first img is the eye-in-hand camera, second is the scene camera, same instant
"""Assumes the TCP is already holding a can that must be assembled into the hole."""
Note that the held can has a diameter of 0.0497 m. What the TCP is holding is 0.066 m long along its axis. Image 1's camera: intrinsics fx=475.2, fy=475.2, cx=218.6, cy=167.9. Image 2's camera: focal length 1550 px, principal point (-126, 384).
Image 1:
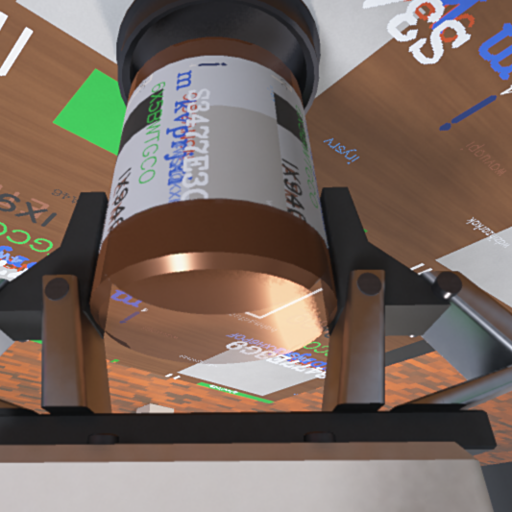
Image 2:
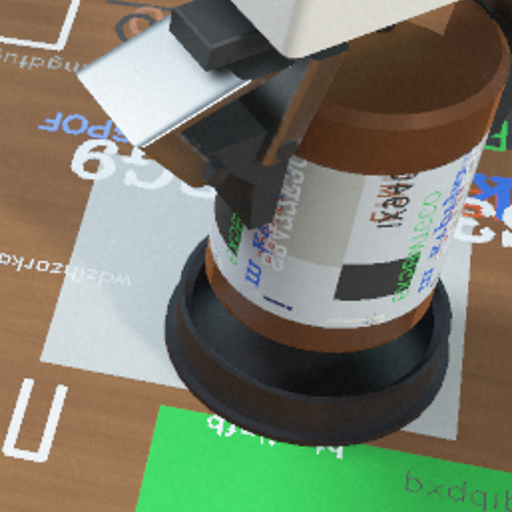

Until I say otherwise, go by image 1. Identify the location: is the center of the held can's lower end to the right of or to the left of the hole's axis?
left
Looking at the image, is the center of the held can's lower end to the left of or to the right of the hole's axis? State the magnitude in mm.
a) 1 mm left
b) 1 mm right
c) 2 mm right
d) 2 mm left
a
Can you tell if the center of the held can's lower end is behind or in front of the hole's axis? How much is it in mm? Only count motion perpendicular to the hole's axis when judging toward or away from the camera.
0 mm
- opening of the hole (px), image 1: (218, 87)
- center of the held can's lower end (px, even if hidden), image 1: (215, 106)
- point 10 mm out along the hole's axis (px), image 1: (218, 108)
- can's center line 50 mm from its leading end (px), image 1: (214, 255)
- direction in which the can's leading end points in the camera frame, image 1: [0.00, -0.76, 0.66]
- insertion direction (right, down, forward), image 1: [0.00, -0.75, 0.66]
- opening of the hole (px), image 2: (313, 299)
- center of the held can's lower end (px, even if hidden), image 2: (316, 274)
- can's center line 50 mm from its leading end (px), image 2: (361, 100)
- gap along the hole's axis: 9 mm
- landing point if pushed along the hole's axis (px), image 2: (310, 301)
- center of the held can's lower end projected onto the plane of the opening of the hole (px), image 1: (215, 87)
